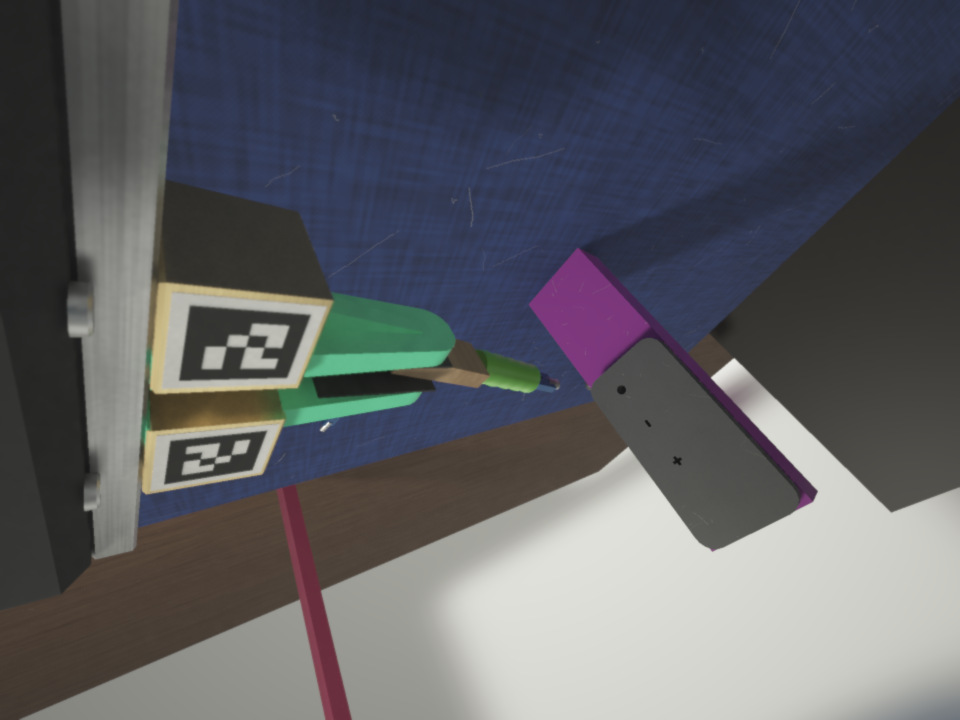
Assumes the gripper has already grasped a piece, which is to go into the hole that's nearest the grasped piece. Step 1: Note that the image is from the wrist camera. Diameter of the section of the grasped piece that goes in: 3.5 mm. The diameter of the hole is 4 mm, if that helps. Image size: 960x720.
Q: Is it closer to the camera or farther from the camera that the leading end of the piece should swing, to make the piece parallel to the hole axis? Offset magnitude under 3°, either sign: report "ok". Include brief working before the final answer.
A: If it were straight, the piece would be seen about 33° from end-on
It's seen about 27° from end-on
Its rear end leans 33 - 27 = 6° closer to the camera, so its leading end points farther from the camera
Answer: closer
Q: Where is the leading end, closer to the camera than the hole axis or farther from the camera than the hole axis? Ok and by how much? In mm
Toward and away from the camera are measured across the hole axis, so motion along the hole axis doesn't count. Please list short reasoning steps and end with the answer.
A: Leading end at (555, 384), hole at (621, 389)
Gap along the axis ≈ 49.2 mm
Pushed straight in, it lands at (619, 386)
Its miss has a component of 2.1 px farther from the camera
Scale that way ≈ 2.26 px/mm
Offset = 2.1 / 2.26 = 0.9 mm
Answer: farther, 0.9 mm
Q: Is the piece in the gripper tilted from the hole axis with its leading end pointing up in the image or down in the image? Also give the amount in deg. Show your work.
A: Leading end at (555, 384)
50 mm back along its center line: (461, 362)
If it were straight, that would be at (444, 381)
The difference has a component of 19.1 px up in the image
At about 4.08 px/mm, that's 19.1 / 4.08 = 4.7 mm
Its rear end leans asin(4.7 / 50) = 5° that way, so its leading end points down in the image
Answer: down, 5°
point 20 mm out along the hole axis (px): (599, 389)
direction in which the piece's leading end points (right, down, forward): [0.60, 0.16, 0.78]
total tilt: 8°
